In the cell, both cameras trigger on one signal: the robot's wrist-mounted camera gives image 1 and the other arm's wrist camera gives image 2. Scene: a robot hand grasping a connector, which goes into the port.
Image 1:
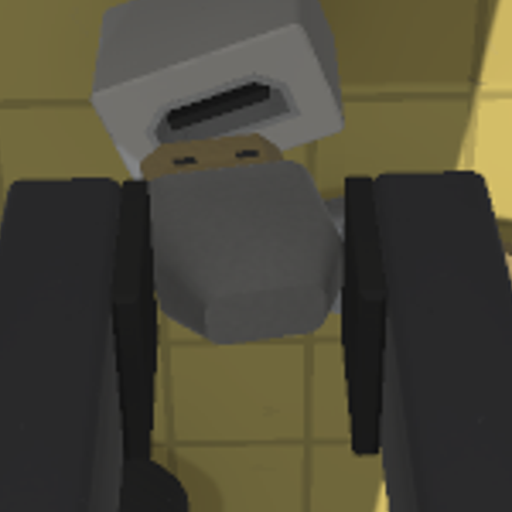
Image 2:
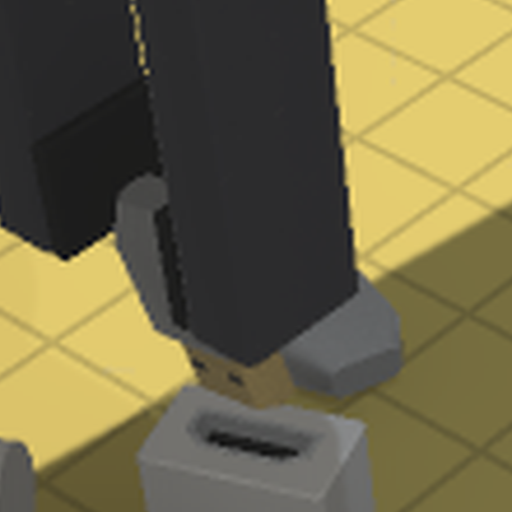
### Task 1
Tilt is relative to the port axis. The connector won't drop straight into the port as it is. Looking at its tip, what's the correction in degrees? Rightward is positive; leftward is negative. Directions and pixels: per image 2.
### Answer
-12°
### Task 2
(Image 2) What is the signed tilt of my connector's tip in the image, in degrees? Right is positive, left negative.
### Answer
12°
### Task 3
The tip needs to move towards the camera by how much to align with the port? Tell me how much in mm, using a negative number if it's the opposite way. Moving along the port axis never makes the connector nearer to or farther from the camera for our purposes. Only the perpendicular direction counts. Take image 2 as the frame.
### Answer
-1
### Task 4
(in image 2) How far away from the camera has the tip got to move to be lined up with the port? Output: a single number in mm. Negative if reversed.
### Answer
+1
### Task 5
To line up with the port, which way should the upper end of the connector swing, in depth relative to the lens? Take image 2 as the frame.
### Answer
Toward the lens
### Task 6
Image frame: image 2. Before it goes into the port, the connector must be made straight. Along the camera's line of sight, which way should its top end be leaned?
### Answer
Toward the camera
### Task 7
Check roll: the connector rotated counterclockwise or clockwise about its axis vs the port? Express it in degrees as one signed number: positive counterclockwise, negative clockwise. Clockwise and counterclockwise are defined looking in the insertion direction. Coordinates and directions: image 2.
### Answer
-21
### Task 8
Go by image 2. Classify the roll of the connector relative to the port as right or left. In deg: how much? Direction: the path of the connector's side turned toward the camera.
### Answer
left, 21 degrees
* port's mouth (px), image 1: (218, 114)
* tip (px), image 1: (209, 157)
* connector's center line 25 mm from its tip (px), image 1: (259, 296)
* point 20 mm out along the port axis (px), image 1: (217, 232)
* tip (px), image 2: (242, 388)
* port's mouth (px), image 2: (251, 438)
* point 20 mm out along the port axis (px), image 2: (230, 307)
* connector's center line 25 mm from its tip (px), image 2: (167, 216)
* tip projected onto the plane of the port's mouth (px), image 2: (251, 444)
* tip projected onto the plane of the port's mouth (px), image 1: (210, 109)
